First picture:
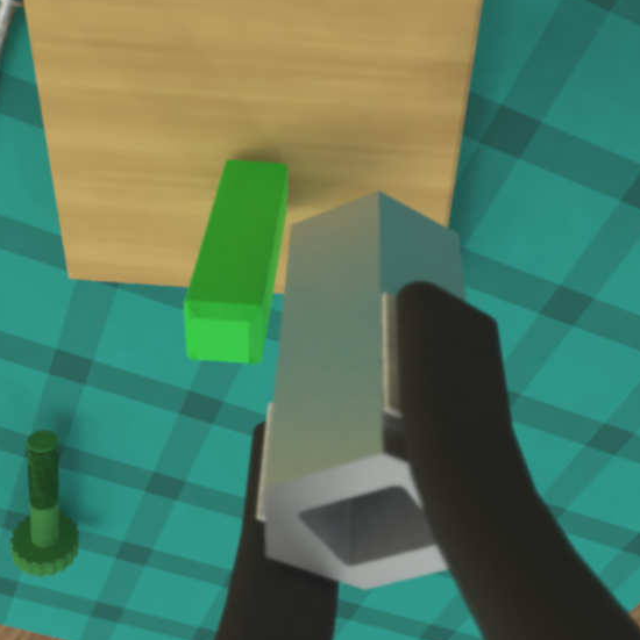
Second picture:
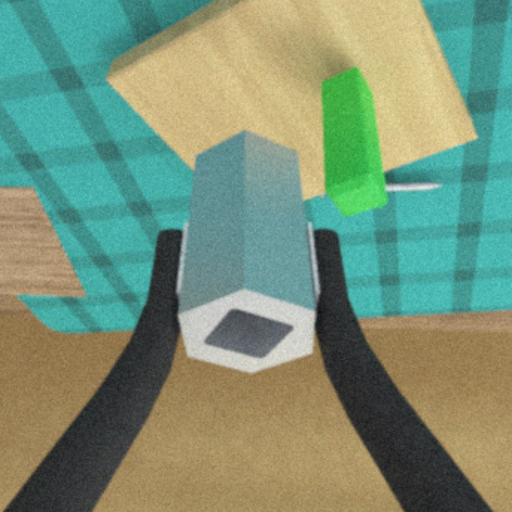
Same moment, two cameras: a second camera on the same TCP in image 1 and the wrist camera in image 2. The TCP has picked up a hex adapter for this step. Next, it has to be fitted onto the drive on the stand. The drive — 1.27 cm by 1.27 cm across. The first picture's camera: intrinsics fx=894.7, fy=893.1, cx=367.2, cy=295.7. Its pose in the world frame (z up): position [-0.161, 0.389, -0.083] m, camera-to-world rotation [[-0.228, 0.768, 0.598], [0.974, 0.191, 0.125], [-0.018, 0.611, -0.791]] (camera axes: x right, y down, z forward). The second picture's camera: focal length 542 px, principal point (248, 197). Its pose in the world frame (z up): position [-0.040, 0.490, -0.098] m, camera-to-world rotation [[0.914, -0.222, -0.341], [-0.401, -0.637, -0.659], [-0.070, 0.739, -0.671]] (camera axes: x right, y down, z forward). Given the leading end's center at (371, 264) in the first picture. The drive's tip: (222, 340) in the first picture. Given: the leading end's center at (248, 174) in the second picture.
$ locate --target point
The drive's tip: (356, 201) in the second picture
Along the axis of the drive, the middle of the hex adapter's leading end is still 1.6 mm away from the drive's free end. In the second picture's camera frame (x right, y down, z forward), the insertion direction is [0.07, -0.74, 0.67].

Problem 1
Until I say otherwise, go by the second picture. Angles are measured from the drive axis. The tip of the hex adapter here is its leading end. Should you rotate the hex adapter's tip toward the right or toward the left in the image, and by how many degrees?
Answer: Toward the right, 4°

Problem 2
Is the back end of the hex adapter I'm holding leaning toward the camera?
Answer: Yes.

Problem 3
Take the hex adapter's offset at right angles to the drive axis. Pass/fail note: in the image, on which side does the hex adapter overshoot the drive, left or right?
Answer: Left

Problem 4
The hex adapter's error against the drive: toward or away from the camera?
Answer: Toward

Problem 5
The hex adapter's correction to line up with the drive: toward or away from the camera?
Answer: Away

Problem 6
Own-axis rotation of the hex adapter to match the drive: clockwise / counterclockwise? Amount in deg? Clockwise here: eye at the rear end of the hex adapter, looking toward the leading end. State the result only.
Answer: 30° clockwise
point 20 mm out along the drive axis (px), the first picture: (201, 429)
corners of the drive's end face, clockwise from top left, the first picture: (188, 313), (254, 318), (254, 366), (191, 362)
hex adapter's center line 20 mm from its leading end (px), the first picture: (371, 362)
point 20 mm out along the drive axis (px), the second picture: (362, 265)
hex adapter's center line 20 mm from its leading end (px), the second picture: (248, 234)
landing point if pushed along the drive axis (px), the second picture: (248, 170)
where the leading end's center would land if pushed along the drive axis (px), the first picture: (371, 258)

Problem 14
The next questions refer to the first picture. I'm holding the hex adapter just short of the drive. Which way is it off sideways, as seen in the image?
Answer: Right.
